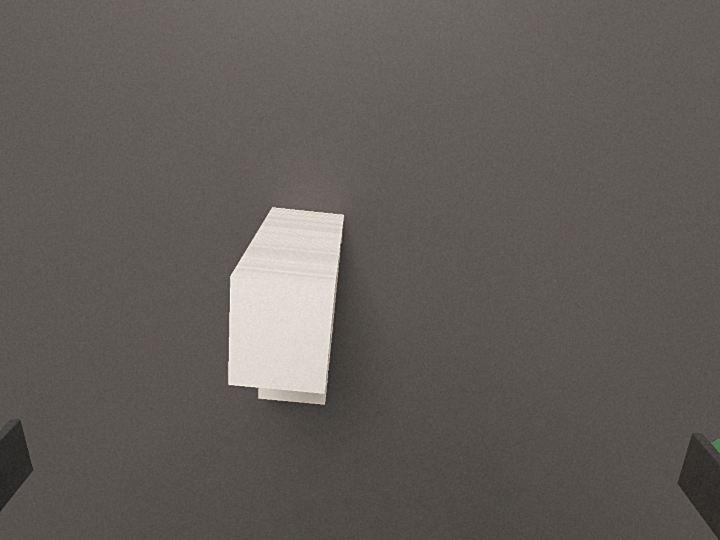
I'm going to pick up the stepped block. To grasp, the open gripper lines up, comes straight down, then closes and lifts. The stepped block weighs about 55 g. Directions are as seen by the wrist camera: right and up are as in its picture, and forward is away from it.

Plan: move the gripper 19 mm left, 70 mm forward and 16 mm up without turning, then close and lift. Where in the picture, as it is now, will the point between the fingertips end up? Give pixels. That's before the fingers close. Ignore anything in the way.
(294, 318)

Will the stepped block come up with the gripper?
Yes.

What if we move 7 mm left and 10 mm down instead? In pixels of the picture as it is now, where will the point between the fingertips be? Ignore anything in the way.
(315, 512)

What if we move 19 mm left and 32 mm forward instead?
(272, 403)

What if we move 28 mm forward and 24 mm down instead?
(356, 516)

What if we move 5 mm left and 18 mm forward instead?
(332, 420)
